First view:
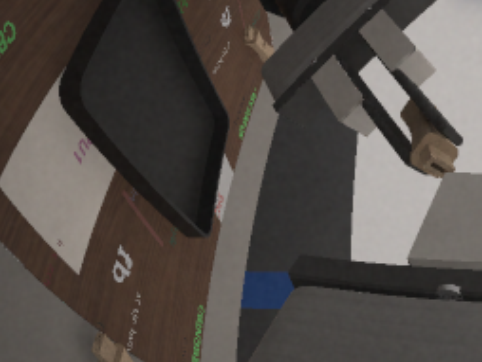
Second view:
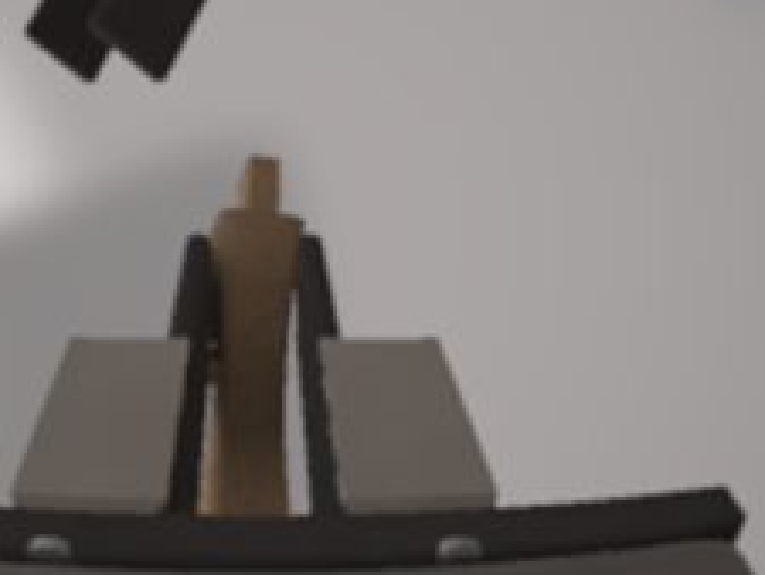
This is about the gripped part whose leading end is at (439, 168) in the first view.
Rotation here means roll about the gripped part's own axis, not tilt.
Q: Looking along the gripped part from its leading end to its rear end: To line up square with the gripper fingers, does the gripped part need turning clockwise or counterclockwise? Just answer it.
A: clockwise

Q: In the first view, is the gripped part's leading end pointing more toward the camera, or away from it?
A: toward

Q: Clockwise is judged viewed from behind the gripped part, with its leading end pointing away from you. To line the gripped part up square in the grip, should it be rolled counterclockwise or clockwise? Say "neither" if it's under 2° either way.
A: counterclockwise
